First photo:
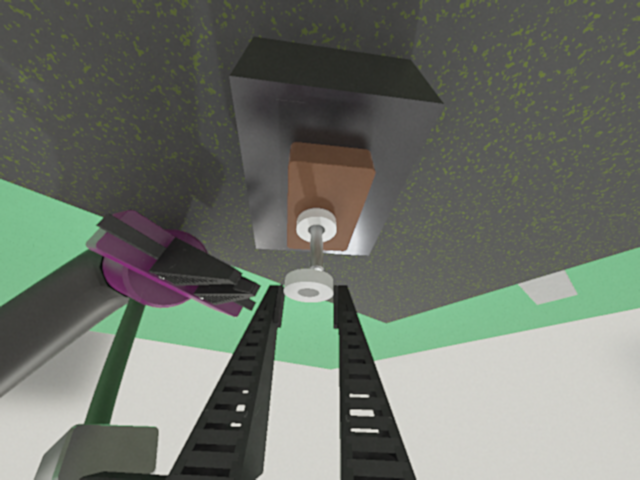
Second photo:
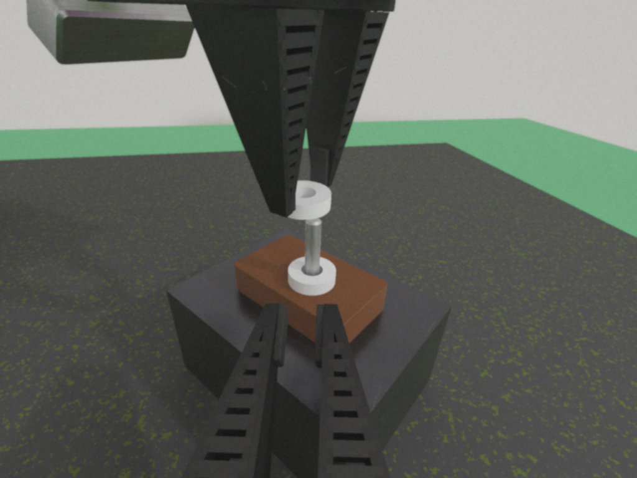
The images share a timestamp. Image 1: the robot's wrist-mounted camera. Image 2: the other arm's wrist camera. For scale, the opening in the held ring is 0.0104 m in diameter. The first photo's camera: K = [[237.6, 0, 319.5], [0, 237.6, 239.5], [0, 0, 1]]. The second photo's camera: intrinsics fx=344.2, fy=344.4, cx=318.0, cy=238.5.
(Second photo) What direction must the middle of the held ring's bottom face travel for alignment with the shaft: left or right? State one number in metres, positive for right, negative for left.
+0.004

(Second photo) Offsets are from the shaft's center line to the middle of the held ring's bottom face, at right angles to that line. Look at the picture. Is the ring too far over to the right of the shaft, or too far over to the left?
left

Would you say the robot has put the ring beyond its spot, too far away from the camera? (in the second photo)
No

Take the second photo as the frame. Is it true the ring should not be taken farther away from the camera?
No
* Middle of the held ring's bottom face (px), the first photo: x=309, y=279
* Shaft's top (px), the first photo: x=316, y=270
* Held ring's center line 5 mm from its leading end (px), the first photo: x=308, y=289
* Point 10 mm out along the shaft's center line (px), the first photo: x=316, y=289
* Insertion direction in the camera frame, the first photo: [-0.01, -0.79, 0.61]
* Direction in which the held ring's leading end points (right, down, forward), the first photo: [0.03, -0.81, 0.59]
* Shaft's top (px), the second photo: x=313, y=219
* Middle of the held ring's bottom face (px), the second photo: x=303, y=206
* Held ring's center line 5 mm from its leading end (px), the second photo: x=303, y=195
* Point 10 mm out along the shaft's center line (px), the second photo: x=314, y=198
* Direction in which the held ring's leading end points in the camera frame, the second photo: [-0.04, 0.83, 0.56]
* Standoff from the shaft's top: 0.007 m
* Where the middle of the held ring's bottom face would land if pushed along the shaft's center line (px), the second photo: x=303, y=220
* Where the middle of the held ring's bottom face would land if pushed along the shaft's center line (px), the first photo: x=309, y=267
